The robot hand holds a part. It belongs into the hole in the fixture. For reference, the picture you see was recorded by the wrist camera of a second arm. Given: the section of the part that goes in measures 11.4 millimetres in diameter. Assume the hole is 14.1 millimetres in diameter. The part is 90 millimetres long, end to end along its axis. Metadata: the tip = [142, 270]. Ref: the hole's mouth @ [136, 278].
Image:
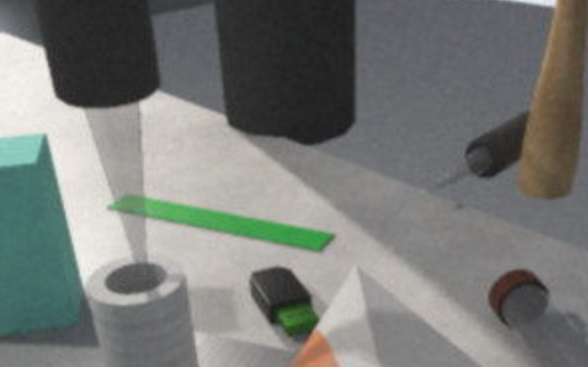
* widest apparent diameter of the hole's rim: 64 px
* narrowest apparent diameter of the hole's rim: 31 px
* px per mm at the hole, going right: 4.5
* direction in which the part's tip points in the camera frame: [0.03, 0.82, 0.57]
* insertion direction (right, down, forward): [0.04, 0.83, 0.55]
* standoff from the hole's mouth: 1.3 mm
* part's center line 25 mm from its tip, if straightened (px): [123, 166]
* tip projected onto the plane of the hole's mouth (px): [143, 276]
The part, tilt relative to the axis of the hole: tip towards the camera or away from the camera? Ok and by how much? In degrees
2° away
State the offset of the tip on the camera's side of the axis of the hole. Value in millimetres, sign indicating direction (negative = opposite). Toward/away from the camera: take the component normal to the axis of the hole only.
-0.3
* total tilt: 2°
